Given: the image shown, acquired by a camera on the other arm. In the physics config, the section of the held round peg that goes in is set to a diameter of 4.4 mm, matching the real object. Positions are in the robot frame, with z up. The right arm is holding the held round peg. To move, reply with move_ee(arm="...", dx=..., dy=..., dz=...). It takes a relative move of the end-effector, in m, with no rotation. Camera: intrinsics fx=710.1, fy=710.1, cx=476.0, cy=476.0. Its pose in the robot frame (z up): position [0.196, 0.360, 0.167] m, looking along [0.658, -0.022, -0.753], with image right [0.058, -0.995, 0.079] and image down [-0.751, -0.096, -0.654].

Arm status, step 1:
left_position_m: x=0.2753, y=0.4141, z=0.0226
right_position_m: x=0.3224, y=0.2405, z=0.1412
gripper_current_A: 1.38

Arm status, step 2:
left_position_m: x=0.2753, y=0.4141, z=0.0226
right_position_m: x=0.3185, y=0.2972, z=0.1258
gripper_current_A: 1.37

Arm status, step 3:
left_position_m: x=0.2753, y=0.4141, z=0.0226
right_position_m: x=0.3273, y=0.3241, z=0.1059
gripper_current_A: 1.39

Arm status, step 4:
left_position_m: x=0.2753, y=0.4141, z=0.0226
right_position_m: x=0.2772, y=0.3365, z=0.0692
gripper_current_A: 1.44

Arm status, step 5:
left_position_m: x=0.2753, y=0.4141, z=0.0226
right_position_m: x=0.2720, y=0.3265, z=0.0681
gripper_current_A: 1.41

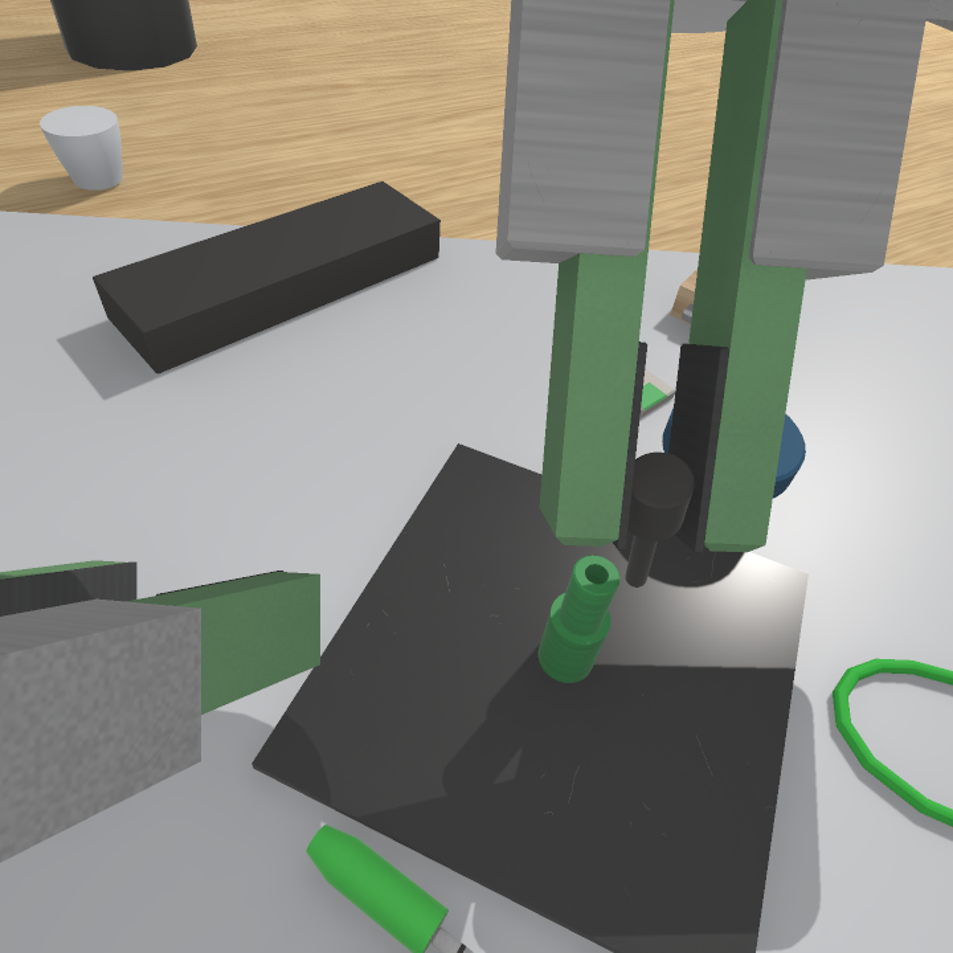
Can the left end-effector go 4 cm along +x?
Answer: move_ee(arm="left", dx=0.0400, dy=0.0000, dz=0.0000)
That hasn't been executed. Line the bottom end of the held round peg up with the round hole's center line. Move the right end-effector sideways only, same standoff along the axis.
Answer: move_ee(arm="right", dx=0.0022, dy=0.0074, dz=0.0000)
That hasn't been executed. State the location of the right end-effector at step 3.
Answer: x=0.3273, y=0.3241, z=0.1059
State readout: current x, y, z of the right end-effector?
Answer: x=0.2720, y=0.3265, z=0.0681
